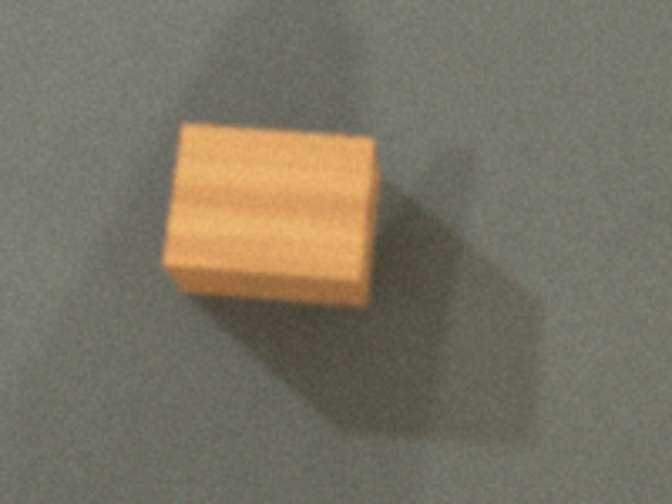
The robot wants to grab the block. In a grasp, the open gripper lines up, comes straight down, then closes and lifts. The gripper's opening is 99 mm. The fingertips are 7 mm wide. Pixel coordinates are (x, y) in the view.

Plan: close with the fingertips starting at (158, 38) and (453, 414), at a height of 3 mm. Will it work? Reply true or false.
true
